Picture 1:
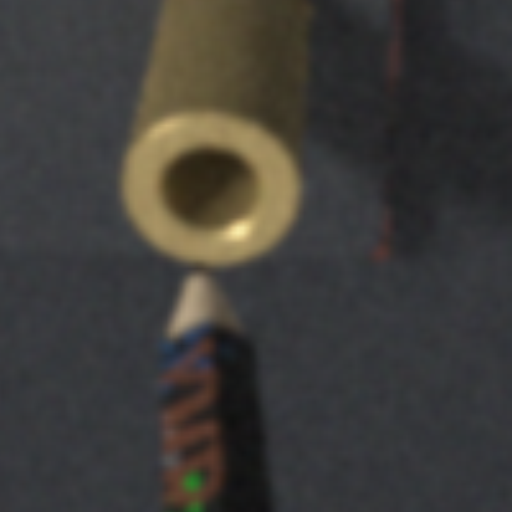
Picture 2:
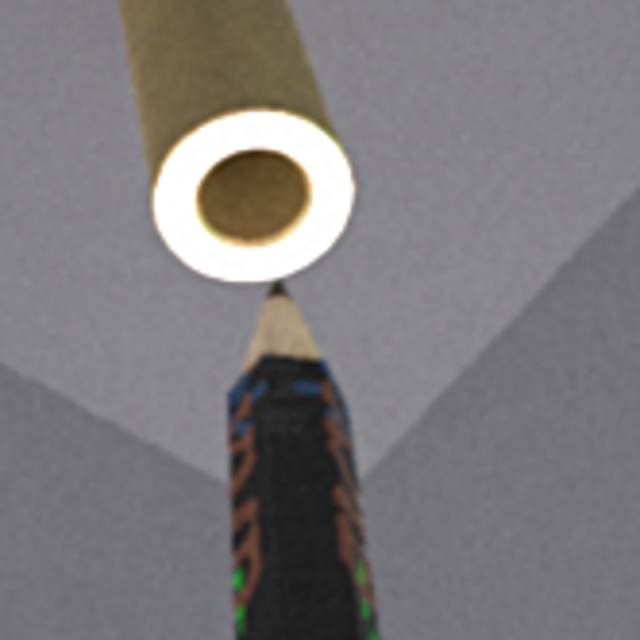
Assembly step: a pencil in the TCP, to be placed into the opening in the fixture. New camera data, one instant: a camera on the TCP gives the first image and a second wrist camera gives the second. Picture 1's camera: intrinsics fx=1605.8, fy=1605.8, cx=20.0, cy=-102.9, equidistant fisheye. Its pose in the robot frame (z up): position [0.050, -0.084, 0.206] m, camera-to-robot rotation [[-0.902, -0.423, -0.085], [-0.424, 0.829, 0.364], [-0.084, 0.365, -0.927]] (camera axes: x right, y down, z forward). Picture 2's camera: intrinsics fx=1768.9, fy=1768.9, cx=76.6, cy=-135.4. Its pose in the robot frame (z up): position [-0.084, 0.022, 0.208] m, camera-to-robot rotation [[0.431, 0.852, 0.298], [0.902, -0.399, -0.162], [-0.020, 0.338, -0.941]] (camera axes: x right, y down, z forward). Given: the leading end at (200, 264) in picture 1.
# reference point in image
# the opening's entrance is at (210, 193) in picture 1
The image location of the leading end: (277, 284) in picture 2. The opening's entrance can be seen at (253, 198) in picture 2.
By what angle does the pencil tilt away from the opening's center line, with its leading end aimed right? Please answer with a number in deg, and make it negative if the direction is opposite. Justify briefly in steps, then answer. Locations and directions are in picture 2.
Leading end at (277, 284)
30 mm back along its center line: (297, 509)
If it were straight, that would be at (342, 526)
The difference has a component of 39.5 px left
At about 13.34 px/mm, that's 39.5 / 13.34 = 3.0 mm
Its back end leans asin(3.0 / 30) = 6° that way, so its leading end points right
So: 6
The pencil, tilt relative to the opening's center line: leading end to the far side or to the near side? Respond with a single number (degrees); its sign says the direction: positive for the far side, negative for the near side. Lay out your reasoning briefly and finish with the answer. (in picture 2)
Leading end at (277, 284)
30 mm back along its center line: (297, 509)
If it were straight, that would be at (342, 526)
The difference has a component of 25.0 px to the near side
At about 10.21 px/mm, that's 25.0 / 10.21 = 2.4 mm
Its back end leans asin(2.4 / 30) = 5° that way, so its leading end points to the far side
So: 5
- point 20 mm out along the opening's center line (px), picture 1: (194, 299)
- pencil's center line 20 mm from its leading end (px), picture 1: (208, 381)
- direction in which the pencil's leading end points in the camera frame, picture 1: [0.06, -0.34, 0.94]
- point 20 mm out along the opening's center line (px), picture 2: (288, 327)
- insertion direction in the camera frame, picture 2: [-0.06, -0.39, 0.92]
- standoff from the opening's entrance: 13.8 mm
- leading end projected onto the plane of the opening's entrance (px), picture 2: (254, 198)
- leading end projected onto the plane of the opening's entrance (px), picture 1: (210, 193)
